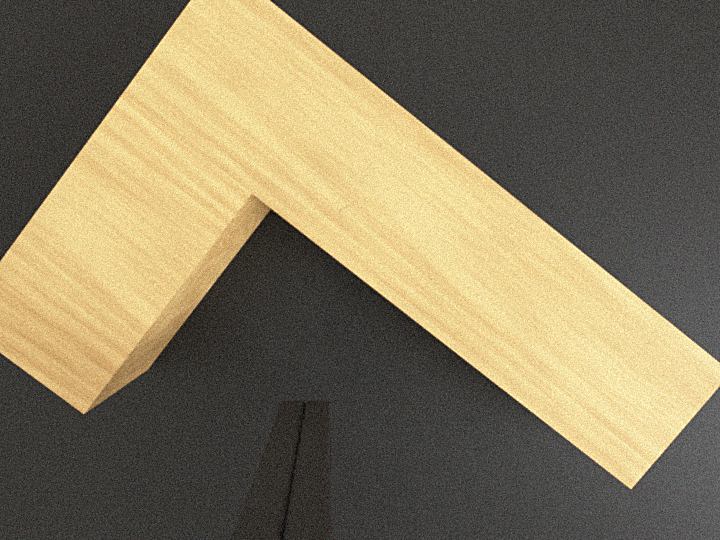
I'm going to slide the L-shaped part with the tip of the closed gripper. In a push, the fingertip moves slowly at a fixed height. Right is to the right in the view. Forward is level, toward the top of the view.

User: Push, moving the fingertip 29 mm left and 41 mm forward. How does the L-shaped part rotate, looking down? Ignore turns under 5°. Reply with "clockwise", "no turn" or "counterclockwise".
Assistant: clockwise

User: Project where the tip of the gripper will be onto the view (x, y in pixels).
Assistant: (142, 199)

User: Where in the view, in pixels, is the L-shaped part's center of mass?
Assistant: (336, 239)

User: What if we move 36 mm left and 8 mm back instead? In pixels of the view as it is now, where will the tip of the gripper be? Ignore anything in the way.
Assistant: (117, 461)

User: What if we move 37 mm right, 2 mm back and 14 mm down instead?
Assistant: (488, 406)
